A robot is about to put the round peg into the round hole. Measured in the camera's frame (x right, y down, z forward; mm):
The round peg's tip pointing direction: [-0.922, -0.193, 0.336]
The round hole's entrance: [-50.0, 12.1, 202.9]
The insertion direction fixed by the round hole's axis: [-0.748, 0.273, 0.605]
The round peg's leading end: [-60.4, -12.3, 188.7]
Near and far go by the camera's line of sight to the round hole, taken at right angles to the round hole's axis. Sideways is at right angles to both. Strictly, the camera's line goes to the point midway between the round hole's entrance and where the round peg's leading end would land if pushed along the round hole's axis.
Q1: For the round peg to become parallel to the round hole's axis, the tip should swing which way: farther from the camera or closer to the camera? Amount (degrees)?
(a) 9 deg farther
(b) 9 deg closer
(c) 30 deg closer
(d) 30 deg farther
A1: a
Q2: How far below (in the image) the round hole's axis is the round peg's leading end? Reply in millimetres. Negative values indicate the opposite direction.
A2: -28
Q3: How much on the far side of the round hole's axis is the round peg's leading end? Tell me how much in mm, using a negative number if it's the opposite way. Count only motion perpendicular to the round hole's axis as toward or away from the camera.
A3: -8
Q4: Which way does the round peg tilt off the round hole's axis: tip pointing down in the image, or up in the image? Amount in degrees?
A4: 32 deg up
